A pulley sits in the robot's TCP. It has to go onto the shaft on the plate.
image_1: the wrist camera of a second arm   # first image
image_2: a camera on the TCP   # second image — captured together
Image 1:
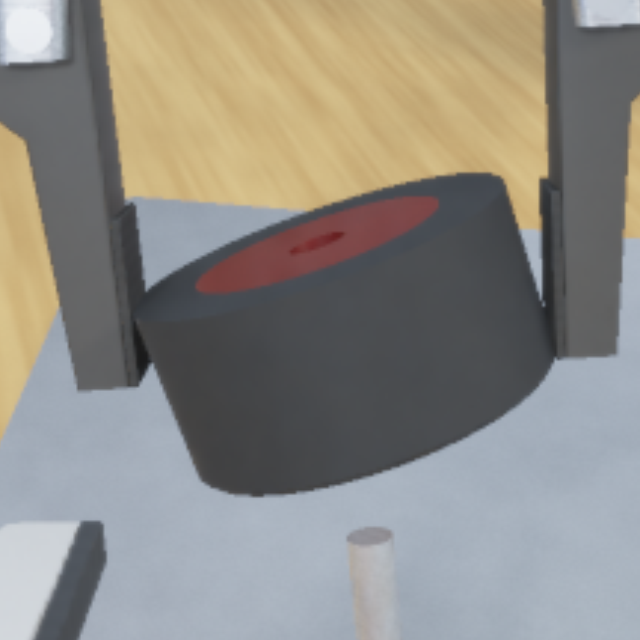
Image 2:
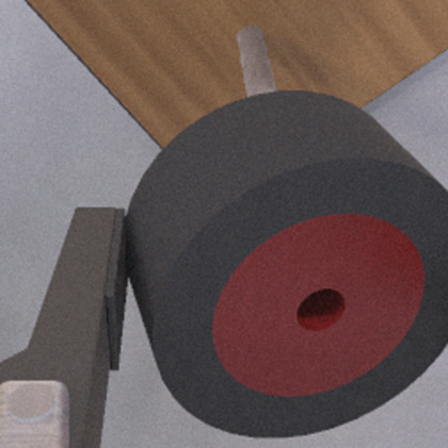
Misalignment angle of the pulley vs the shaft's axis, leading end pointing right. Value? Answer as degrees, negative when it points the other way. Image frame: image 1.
14.0

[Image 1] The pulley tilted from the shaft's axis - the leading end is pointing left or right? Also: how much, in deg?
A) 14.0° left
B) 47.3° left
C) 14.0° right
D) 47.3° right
C

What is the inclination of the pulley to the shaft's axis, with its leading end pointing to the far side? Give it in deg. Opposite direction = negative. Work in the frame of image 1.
-1.3

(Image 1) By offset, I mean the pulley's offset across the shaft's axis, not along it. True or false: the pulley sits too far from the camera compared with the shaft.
True

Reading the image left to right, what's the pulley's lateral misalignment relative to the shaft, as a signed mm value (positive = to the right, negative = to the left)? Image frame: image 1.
+2.1 mm

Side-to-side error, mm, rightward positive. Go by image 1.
2.1 mm
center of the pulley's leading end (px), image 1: (376, 411)
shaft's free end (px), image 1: (369, 536)
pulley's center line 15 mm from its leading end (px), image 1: (333, 289)
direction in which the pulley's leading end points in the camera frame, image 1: [0.31, 0.88, 0.35]
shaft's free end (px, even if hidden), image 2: (273, 148)
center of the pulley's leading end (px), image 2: (267, 223)
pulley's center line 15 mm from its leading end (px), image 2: (305, 284)
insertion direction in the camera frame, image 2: [-0.02, -0.45, 0.89]
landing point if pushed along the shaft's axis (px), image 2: (260, 180)
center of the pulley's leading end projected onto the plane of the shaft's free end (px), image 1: (385, 515)
